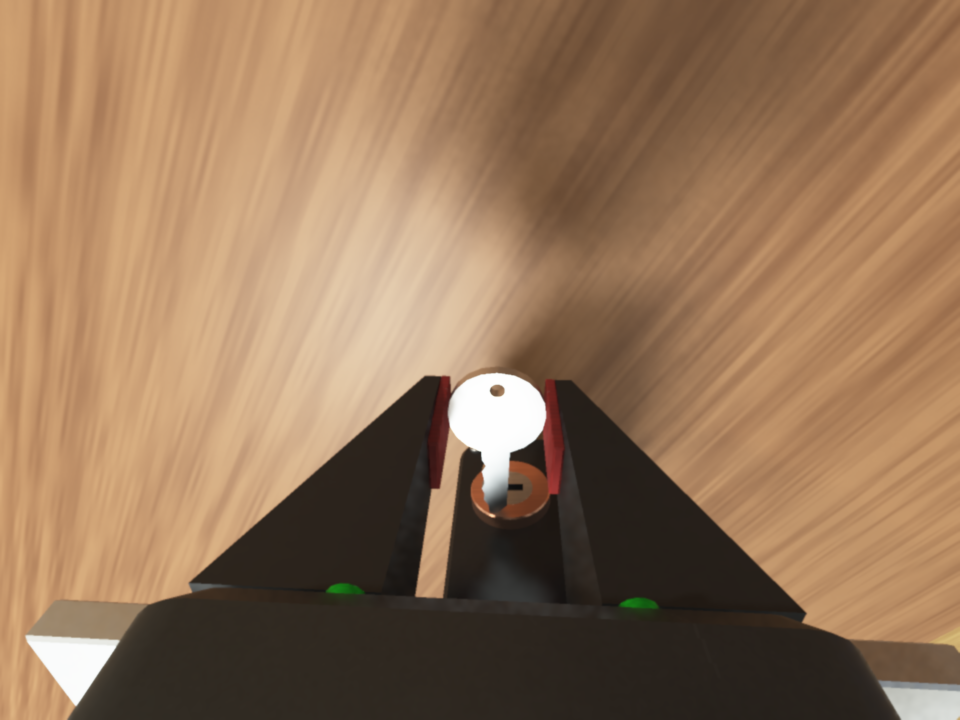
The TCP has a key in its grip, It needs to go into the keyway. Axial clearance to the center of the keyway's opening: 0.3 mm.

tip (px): [493, 509]
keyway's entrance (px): [510, 487]
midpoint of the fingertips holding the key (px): [497, 398]
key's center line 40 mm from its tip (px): [497, 392]
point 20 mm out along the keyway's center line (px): [506, 435]
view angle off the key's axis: 43°
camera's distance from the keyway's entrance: 15.7 cm
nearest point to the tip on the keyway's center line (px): [510, 486]
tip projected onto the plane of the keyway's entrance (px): [493, 510]
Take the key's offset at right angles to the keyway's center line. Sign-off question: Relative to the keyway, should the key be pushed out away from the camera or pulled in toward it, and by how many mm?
Out away from the camera, 8.4 mm
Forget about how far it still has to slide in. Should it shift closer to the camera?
No
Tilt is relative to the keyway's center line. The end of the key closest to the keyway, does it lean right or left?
It leans left.
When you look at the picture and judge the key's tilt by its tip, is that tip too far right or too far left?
The tip is too far left.
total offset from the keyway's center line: 9.9 mm
